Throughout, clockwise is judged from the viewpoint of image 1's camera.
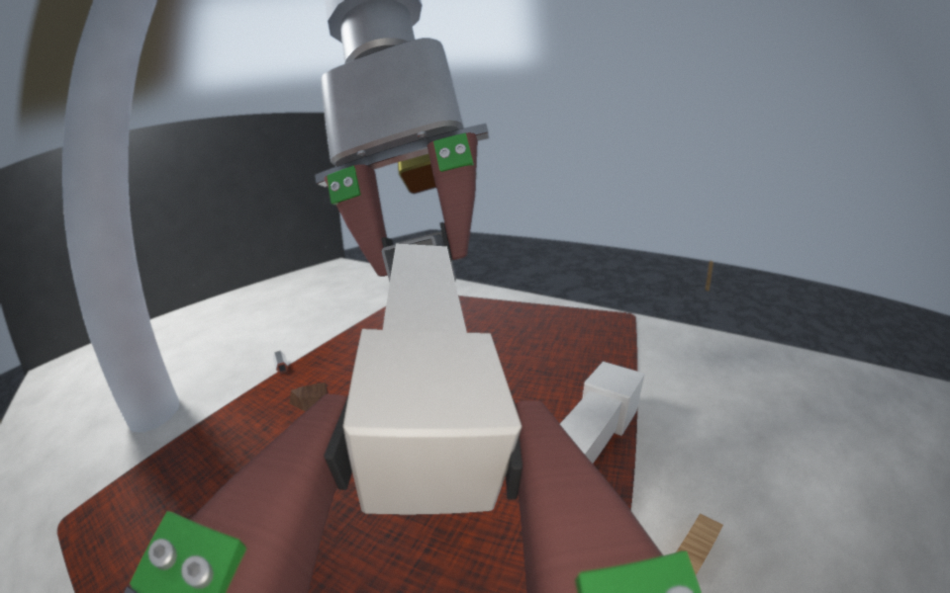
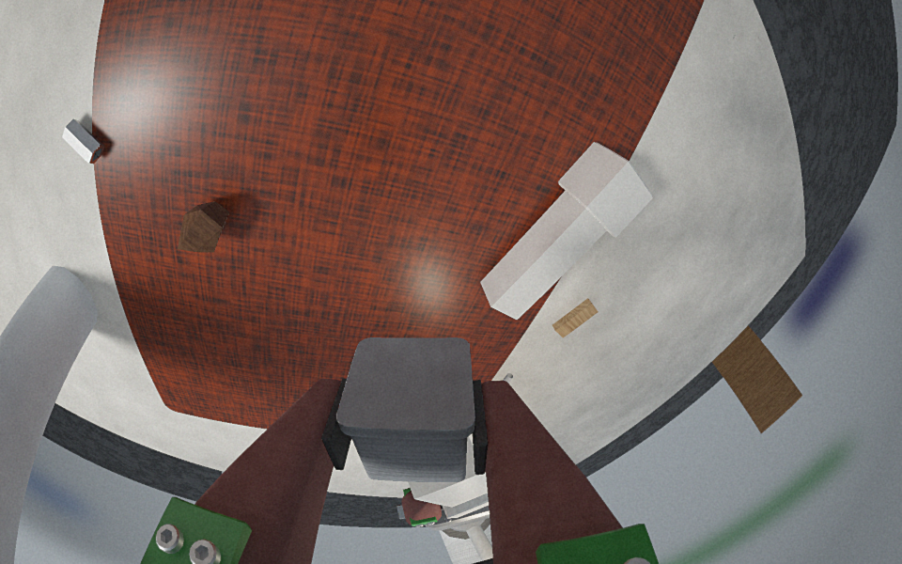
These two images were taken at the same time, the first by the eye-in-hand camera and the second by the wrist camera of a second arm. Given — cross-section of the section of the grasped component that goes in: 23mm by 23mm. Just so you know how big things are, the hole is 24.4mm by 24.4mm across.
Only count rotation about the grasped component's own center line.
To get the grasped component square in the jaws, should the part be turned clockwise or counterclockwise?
Counterclockwise
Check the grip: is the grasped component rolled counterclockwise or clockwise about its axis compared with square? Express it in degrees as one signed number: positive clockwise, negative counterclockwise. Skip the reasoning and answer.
7
